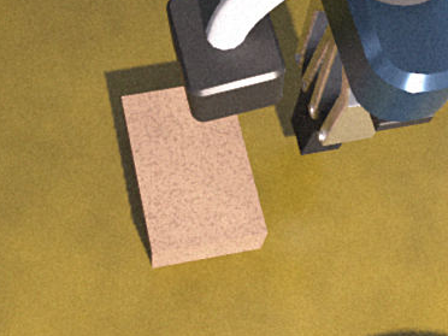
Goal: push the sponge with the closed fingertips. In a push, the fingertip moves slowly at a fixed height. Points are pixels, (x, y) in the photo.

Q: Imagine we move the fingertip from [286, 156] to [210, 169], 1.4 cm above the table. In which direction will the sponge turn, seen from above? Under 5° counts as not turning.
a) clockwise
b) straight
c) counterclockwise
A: b
